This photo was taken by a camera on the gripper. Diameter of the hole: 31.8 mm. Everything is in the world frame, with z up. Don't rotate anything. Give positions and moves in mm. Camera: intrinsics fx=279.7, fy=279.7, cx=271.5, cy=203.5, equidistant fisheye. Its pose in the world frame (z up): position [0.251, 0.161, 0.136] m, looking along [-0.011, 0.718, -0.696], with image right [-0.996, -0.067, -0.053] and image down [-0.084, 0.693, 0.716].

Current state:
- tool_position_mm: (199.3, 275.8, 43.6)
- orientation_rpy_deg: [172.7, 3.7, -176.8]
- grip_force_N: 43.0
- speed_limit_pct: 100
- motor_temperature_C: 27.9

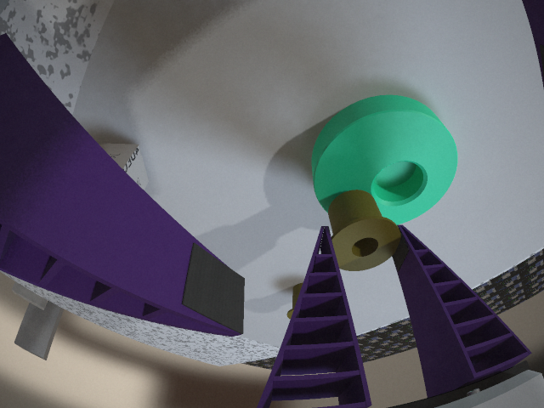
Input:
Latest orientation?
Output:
[172.7, 3.7, -176.8]
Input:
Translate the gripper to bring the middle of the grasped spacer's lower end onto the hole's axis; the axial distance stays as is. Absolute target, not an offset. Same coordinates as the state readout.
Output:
(174.1, 255.8, 43.6)
